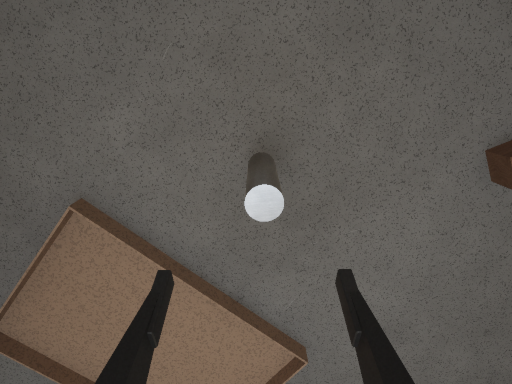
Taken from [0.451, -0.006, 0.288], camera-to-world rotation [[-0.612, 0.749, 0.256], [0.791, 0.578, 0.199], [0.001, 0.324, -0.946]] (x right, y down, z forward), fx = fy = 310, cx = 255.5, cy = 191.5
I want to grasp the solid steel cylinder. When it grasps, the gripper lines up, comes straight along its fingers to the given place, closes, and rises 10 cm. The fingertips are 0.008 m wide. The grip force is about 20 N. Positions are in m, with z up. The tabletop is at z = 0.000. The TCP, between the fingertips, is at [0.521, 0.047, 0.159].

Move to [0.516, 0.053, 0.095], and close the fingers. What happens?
A finger catches its edge, and pushes it aside.
